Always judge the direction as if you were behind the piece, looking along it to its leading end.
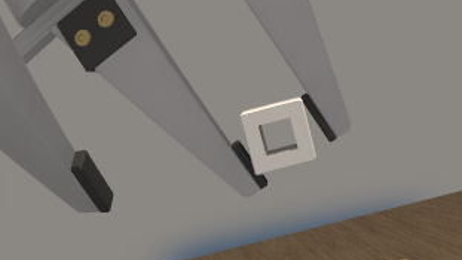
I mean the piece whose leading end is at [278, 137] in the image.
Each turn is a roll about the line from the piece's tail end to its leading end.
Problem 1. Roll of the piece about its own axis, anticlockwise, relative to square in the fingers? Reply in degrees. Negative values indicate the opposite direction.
20
